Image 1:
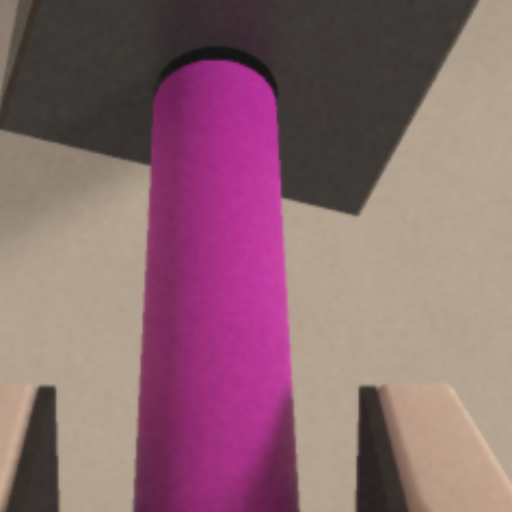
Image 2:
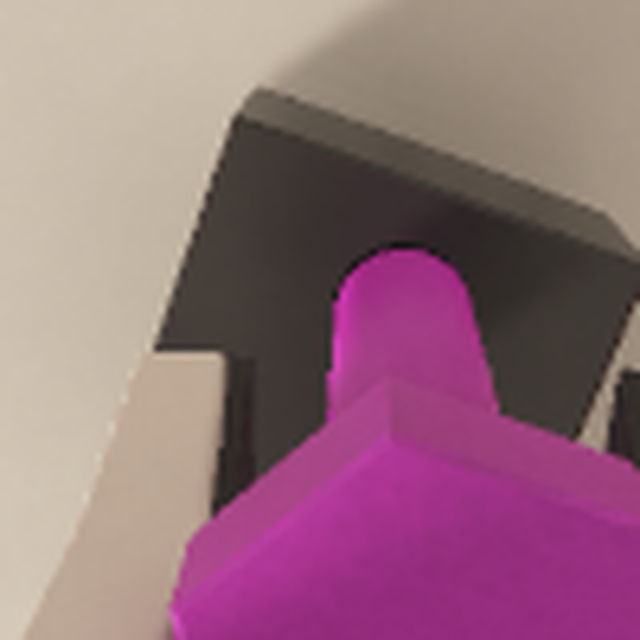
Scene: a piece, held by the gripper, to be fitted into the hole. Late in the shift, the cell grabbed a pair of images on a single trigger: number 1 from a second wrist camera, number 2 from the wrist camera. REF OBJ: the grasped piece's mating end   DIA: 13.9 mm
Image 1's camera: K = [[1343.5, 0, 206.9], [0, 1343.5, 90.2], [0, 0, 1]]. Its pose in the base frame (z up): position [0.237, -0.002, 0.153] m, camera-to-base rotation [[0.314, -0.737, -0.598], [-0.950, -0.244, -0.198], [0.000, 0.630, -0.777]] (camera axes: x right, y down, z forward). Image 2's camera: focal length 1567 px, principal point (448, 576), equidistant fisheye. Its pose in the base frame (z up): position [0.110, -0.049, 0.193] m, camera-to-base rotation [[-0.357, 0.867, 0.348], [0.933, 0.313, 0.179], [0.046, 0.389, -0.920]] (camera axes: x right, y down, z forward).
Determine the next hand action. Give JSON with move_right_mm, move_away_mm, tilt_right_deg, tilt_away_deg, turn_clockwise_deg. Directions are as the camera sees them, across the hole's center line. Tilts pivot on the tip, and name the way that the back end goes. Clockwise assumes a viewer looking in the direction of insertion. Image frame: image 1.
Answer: {"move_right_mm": 0.2, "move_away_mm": 0.0, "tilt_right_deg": 0, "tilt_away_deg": 0, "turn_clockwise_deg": 0}
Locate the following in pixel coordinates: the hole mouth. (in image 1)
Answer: (216, 95)
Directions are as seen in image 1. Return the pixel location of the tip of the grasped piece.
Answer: (214, 104)
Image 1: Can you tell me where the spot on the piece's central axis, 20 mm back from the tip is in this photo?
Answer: (215, 229)
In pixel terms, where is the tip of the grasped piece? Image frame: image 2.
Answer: (403, 314)
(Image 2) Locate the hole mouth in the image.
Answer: (401, 310)
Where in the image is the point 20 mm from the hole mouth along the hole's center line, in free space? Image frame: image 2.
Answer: (405, 360)
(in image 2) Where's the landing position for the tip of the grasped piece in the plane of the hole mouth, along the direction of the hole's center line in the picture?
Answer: (403, 310)
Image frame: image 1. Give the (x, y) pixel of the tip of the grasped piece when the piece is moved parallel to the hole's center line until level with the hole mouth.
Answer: (214, 95)
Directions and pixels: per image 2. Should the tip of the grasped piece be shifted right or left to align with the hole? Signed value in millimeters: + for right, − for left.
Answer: -0.2
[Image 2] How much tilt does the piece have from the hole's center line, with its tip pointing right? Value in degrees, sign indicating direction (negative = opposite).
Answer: 0
